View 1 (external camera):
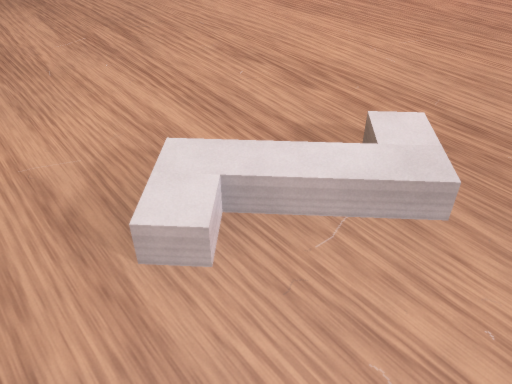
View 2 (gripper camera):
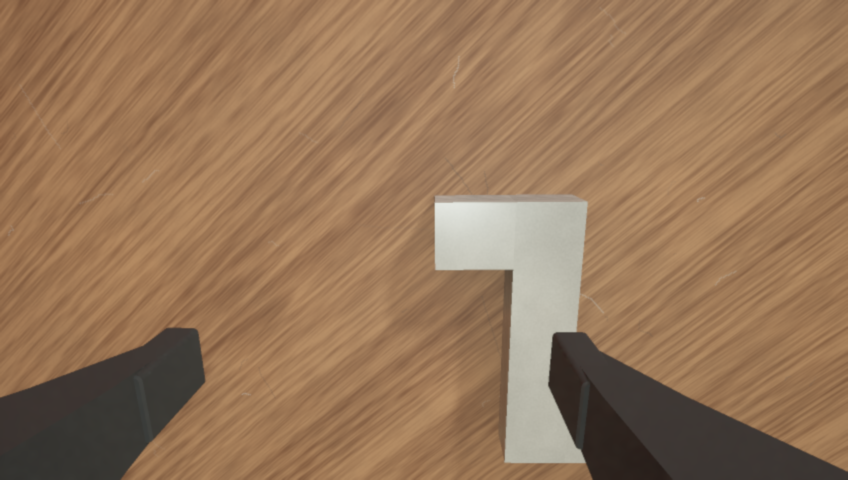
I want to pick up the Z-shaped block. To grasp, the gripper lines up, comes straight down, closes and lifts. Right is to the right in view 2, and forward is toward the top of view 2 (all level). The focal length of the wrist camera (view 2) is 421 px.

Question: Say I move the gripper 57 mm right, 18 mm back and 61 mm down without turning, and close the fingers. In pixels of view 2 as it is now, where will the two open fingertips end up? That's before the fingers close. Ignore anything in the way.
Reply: (417, 320) and (643, 323)

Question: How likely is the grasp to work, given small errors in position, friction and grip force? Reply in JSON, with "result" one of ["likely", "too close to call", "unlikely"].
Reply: {"result": "unlikely"}

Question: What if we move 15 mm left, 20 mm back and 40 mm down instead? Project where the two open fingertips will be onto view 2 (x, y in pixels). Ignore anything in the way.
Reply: (226, 348) and (477, 351)

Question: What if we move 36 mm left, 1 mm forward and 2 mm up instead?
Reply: (66, 353) and (415, 357)
